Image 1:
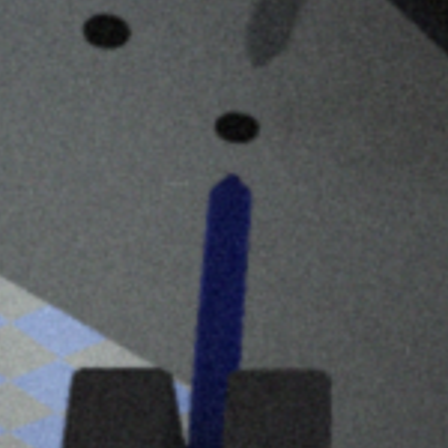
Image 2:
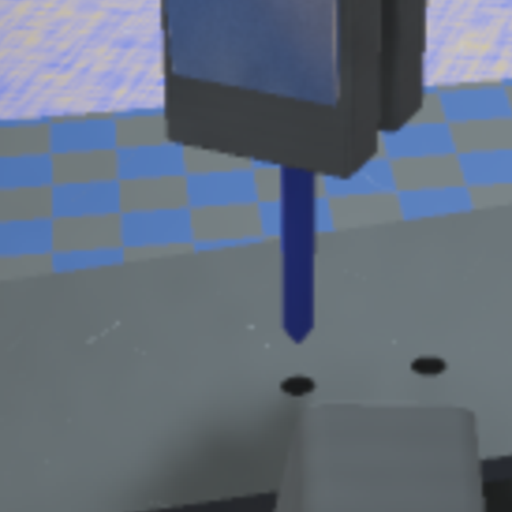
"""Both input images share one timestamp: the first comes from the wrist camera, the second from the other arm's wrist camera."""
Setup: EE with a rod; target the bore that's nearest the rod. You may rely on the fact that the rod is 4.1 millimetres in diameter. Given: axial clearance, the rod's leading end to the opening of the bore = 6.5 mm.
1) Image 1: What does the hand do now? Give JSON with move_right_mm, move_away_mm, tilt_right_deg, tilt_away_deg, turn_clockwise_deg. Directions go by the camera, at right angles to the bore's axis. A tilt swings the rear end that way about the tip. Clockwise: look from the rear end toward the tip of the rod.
{"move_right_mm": 0.0, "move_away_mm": 0.0, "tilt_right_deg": 0, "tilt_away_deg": 0, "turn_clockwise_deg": 0}
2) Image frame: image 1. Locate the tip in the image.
(232, 176)
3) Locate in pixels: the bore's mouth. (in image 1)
(236, 127)
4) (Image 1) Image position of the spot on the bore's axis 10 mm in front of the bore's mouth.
(229, 204)
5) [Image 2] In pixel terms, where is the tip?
(298, 341)
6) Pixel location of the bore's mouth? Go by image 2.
(298, 385)
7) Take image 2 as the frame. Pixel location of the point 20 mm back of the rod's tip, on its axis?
(297, 198)
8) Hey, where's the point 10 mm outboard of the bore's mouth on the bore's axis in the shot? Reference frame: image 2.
(298, 317)
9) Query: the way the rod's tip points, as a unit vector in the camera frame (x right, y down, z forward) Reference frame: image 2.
[0.10, 0.74, 0.66]
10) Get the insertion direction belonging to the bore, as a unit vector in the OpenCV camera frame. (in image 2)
[0.10, 0.75, 0.66]
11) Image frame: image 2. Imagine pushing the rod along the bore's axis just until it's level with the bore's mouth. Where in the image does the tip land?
(298, 385)
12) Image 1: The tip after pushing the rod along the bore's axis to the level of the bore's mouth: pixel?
(236, 127)
